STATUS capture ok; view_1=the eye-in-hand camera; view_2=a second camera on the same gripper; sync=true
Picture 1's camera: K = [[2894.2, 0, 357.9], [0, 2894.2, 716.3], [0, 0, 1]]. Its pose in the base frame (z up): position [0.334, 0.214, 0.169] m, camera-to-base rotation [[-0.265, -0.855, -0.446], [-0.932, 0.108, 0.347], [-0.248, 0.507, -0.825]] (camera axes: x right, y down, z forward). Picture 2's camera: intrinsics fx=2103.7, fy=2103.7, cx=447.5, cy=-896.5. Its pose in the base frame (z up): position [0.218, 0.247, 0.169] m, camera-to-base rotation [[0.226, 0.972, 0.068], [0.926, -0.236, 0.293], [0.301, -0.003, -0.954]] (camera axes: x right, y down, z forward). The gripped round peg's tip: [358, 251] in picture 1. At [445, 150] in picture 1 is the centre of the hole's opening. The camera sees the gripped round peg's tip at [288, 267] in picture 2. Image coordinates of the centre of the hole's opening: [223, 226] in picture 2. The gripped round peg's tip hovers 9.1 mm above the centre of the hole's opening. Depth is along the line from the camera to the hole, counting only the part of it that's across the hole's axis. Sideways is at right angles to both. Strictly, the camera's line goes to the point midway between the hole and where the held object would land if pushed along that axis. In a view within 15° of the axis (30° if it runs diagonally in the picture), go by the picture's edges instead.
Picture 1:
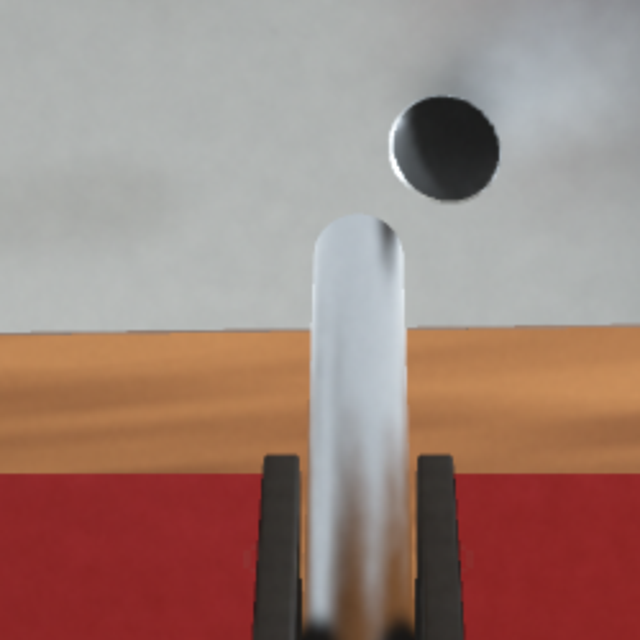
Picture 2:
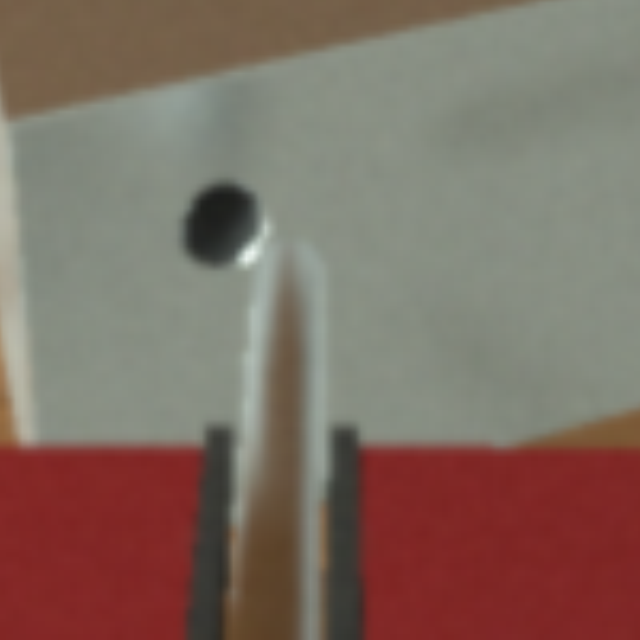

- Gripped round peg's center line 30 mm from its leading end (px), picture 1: [358, 556]
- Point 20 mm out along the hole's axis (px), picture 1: [342, 309]
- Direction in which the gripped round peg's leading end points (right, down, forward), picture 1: [0.00, -0.53, 0.85]
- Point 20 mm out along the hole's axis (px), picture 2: [295, 409]
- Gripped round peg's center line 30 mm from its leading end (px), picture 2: [275, 616]
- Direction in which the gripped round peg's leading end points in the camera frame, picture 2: [-0.06, 0.02, 1.00]
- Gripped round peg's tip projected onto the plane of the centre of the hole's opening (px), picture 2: [256, 193]
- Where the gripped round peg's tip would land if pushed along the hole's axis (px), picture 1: [404, 182]

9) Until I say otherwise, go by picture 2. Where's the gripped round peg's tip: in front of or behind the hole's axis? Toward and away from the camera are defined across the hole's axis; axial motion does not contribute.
In front

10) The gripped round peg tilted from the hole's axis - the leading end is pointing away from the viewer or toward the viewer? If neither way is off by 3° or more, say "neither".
Away
